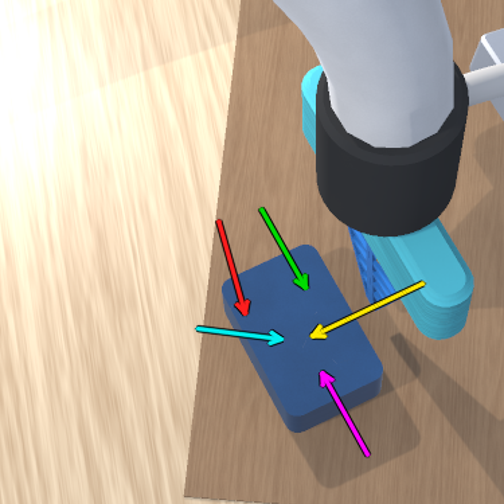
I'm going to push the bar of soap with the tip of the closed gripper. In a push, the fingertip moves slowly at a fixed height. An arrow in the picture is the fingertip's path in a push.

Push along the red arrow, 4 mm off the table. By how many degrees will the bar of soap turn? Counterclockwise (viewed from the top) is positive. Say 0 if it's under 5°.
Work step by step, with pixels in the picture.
The push goes from (218, 221) to (245, 313).
In the picture, it goes mostly down.
The center of mass is at (301, 337). Projected to the push's height, it's at (301, 344).
The push's line passes left of the center of mass.
Pushing down, left of the center of mass, turns it counterclockwise.
Answer: 13
